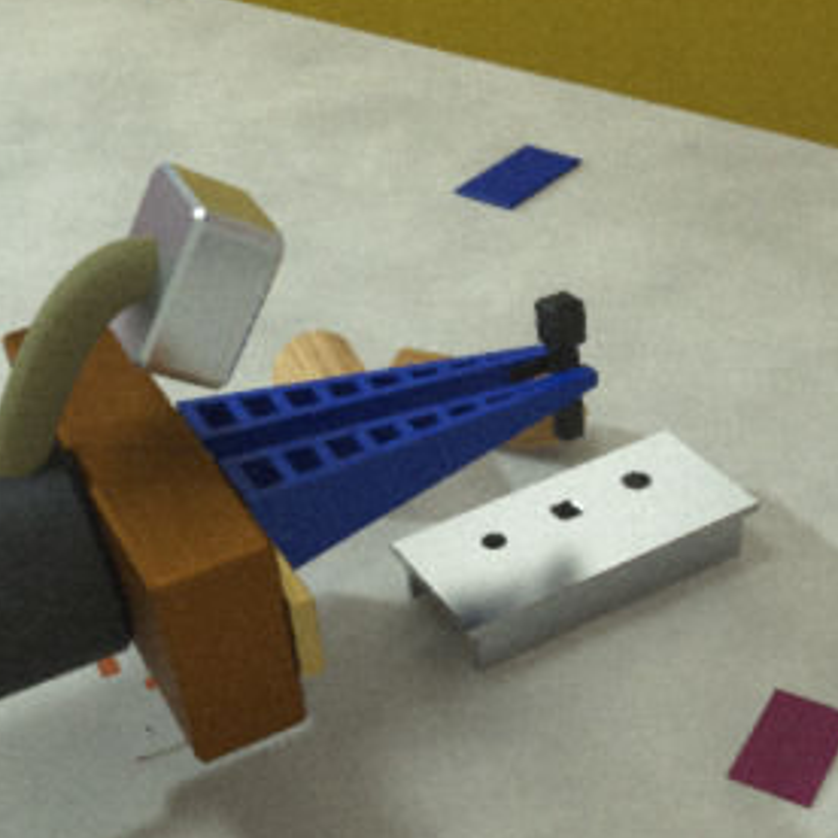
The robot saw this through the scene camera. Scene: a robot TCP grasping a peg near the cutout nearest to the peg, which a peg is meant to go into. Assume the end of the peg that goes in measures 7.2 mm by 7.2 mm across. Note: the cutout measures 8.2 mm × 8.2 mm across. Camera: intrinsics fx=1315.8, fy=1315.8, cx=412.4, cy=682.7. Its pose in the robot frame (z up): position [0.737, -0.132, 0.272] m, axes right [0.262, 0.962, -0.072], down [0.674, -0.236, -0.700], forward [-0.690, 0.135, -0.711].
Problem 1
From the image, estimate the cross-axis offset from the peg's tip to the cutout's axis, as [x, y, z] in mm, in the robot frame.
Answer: [4.4, -2.1, 0.0]
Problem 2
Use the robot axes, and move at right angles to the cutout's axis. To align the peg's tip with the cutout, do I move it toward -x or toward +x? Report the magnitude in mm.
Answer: 4.4 mm +x
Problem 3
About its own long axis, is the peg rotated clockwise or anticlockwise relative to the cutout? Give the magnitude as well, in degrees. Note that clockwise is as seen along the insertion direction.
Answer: Hard to tell from this view: somewhere between 20° clockwise and 29° anticlockwise. I'd look again from closer, or from another side.
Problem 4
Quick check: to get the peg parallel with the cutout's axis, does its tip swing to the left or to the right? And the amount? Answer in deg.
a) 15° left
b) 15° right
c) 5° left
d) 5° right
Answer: c
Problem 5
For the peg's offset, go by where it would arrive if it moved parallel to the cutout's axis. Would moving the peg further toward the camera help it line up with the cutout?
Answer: Yes
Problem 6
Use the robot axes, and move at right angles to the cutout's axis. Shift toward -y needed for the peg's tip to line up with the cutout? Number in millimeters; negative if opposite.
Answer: 2.1
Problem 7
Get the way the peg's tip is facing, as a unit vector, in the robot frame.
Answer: [0.14, 0.03, -0.99]
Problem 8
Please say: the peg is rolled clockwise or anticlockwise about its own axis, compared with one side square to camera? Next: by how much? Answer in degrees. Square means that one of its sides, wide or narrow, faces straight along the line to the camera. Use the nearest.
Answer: Unclear from this view: somewhere between 1° anticlockwise and 49° anticlockwise. I'd look again from closer, or from another side.
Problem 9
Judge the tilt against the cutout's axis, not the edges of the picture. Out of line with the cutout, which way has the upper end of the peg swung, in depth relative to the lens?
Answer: Away from the lens
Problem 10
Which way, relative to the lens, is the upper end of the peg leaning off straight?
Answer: Away from the lens
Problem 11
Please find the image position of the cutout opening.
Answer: (566, 510)
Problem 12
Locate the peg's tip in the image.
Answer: (569, 434)
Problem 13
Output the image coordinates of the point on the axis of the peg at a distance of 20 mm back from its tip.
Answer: (564, 371)
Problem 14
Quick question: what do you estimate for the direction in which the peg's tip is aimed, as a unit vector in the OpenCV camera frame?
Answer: [0.14, 0.78, 0.61]
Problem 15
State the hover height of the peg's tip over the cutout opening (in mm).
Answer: 24.3
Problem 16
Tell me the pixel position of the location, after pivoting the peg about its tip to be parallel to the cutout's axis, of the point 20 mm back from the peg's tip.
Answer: (569, 375)
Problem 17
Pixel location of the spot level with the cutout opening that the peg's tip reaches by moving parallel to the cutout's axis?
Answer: (568, 500)
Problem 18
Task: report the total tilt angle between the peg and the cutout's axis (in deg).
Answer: 8
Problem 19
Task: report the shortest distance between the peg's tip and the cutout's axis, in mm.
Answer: 4.8
